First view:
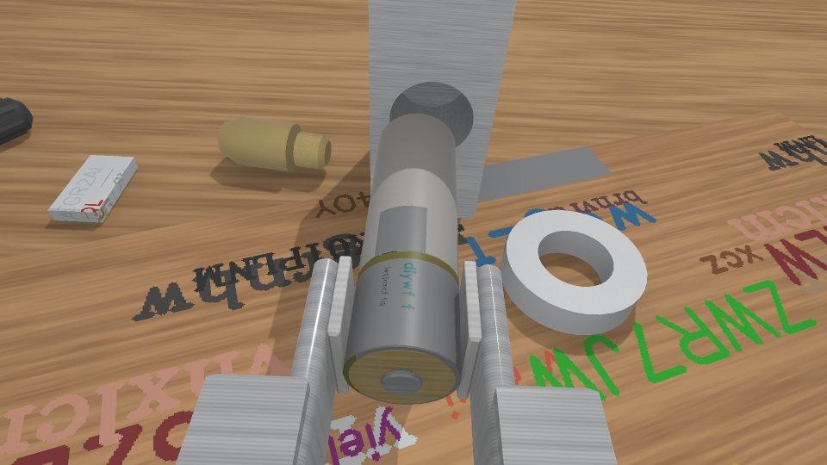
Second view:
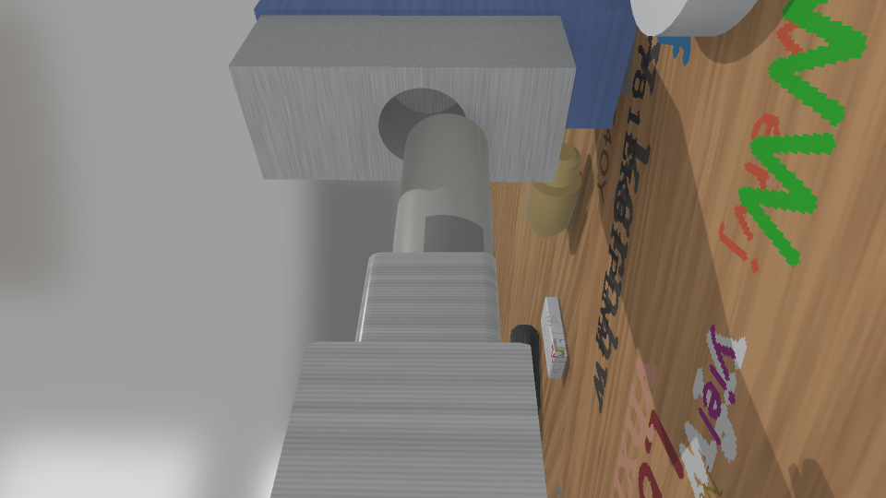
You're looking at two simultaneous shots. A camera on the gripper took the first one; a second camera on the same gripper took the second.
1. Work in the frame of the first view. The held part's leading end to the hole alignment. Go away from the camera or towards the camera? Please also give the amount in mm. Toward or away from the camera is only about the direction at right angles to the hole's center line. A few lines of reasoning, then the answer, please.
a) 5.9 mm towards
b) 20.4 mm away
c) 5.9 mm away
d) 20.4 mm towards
The first view: tip at [417, 145], hole at [431, 120]
The second view: tip at [446, 148], hole at [423, 128]
Let g be the gap along the axis, d the offset away from the first view's camera, and s the offset to the right in the first view
s ≈ -3.7 mm
In the first view it looks 6.9 mm out along the axis: 0.54 g + 0.84 d + 0.02 s = 6.9
In the second view it looks 6.4 mm across the axis (right is positive): 0.99 d - 0.15 s = 6.4
Solving: g = 3.7 mm, d = 5.9 mm
=> a

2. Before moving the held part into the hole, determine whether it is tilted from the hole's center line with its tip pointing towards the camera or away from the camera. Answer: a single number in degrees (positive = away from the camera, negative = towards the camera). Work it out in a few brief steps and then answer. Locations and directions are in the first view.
Tip at [417, 145]
50 mm back along its center line: [407, 289]
If it were straight, that would be at [410, 289]
The difference has a component of 0.1 px towards the camera
At about 3.03 px/mm, that's 0.1 / 3.03 = 0.0 mm
Its back end leans asin(0.0 / 50) = 0° that way
=> 0
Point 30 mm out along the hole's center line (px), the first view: [430, 192]
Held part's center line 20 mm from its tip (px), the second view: [445, 200]
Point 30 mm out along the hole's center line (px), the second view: [416, 207]
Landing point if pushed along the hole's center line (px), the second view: [447, 140]
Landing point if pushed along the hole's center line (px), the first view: [417, 138]

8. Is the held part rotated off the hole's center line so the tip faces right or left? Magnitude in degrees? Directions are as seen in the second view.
0 deg

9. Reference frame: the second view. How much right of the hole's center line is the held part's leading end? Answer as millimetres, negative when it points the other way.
6.3

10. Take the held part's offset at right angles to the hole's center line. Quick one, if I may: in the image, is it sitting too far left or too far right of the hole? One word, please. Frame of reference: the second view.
right
